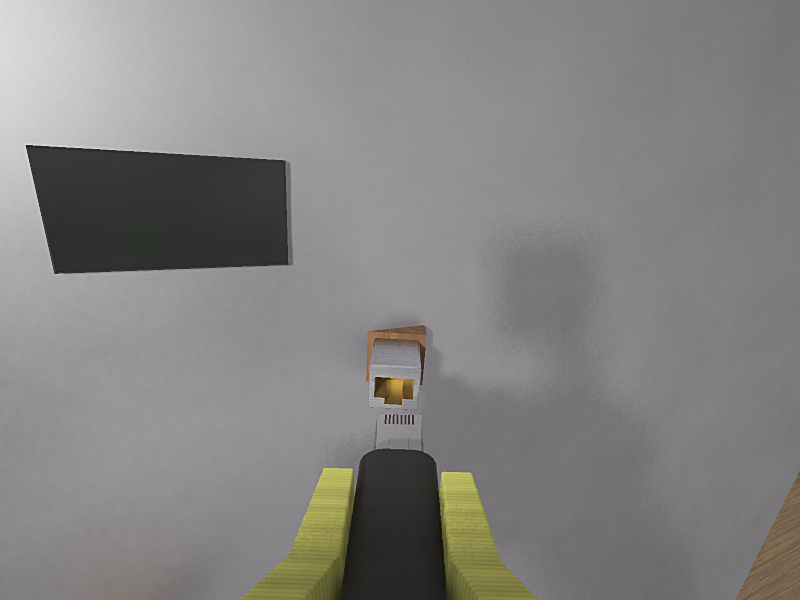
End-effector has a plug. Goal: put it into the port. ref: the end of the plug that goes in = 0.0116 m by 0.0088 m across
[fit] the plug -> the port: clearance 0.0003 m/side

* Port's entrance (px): [394, 388]
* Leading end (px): [399, 423]
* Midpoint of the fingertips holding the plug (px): [397, 495]
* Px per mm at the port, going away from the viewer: 2.8
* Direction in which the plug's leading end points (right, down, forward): [0.02, -0.41, 0.91]
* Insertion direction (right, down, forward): [0.02, -0.33, 0.95]
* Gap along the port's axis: 20 mm
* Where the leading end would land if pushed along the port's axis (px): [400, 383]
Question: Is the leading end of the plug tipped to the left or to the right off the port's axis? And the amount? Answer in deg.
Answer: 0°
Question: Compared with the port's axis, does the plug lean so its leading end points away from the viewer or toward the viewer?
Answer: Toward
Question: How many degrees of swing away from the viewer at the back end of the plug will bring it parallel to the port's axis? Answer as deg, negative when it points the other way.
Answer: -5
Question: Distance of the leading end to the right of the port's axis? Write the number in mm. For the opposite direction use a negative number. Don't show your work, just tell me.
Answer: 2
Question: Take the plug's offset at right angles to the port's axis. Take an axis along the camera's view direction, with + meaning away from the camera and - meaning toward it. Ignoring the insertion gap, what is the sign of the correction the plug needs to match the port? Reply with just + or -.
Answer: +
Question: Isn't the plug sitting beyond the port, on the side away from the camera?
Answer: No
